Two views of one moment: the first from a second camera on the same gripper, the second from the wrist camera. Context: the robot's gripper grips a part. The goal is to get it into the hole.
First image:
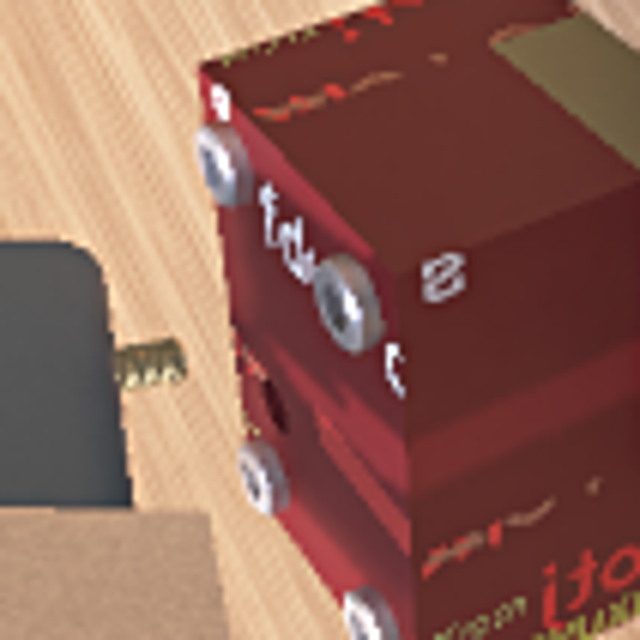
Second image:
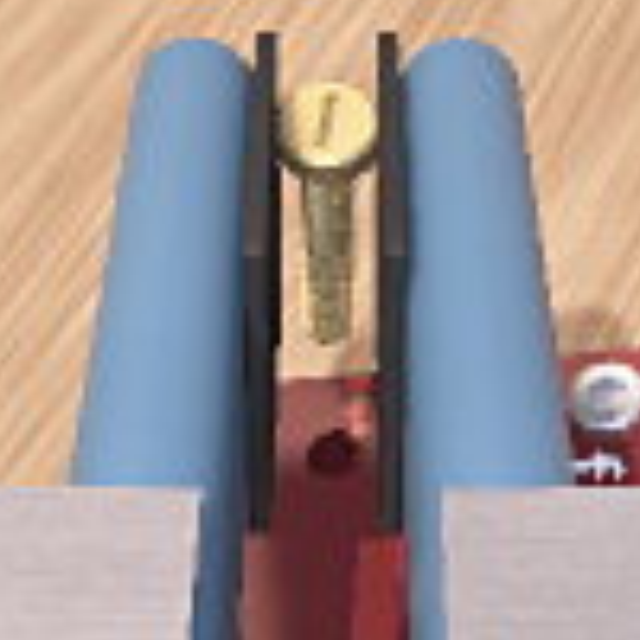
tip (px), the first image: (177, 358)
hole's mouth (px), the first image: (275, 406)
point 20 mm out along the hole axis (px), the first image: (41, 495)
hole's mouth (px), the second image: (333, 453)
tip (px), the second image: (329, 326)
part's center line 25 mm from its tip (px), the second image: (327, 142)
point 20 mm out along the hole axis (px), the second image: (267, 308)
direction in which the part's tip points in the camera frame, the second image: [0.00, 0.67, 0.74]
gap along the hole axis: 4.3 mm
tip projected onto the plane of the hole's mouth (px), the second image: (341, 355)
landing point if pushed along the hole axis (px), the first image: (224, 341)
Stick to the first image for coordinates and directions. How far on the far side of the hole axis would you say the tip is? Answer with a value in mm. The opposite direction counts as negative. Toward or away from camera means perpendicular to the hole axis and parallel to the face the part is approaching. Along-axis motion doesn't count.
7.3
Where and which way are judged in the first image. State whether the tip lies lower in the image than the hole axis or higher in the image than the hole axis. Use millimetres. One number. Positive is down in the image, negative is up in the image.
-6.4
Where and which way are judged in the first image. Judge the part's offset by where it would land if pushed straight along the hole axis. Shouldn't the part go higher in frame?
No
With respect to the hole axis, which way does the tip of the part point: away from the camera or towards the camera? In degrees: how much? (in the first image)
Unclear from this view: somewhere between 7 deg towards and 23 deg away. I'd look again from closer, or from another side.
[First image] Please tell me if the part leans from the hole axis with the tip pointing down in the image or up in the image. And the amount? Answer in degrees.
down, 8 deg
